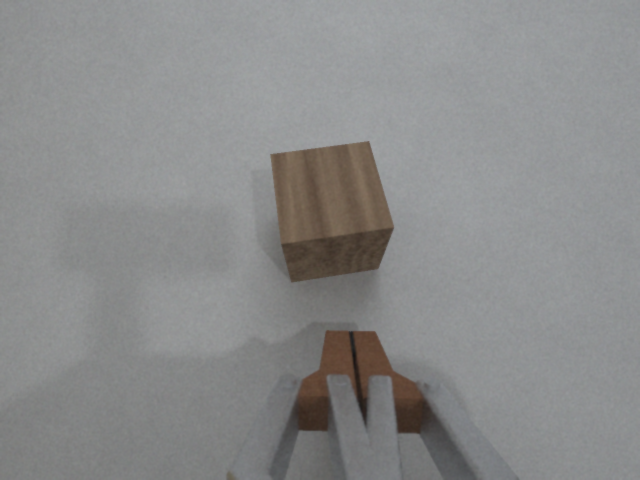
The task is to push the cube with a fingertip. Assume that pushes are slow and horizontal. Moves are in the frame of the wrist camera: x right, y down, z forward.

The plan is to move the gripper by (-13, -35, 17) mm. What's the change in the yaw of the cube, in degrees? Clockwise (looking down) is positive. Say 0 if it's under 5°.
11
